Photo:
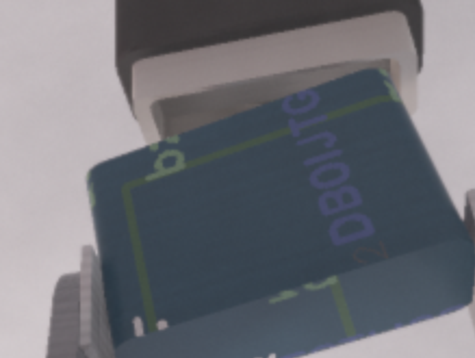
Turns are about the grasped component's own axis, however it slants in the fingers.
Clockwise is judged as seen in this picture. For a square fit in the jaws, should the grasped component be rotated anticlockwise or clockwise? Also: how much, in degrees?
Clockwise, 5°
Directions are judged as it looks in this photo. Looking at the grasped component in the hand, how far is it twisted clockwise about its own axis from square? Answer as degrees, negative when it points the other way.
-5
